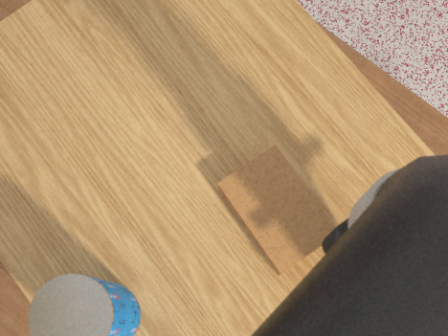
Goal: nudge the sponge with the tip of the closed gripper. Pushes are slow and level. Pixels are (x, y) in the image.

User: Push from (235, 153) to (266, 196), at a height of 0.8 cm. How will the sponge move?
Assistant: It slides along with almost no turn.
